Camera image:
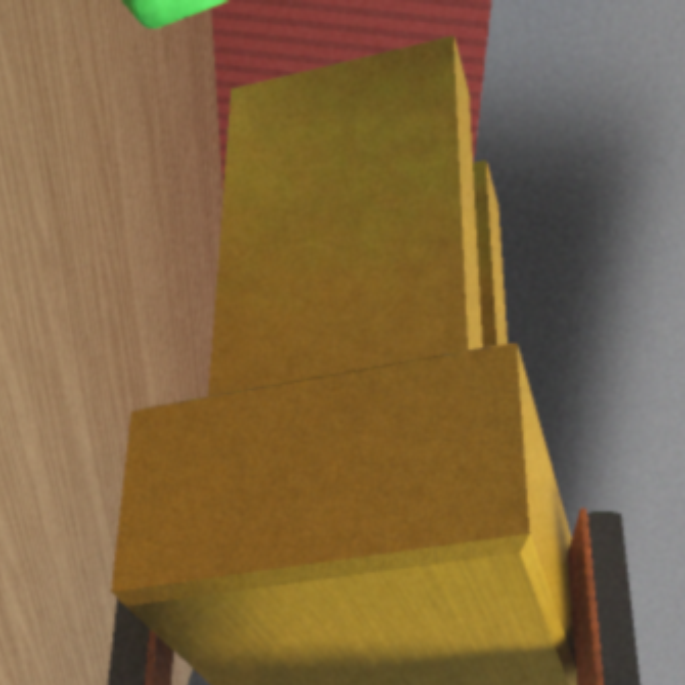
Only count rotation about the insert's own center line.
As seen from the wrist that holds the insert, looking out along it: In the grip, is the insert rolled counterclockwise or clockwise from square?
counterclockwise
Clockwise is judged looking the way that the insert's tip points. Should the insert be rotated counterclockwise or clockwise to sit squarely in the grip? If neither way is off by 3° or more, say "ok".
clockwise
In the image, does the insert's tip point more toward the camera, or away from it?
away
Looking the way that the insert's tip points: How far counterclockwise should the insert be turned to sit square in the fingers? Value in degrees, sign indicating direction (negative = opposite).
-16
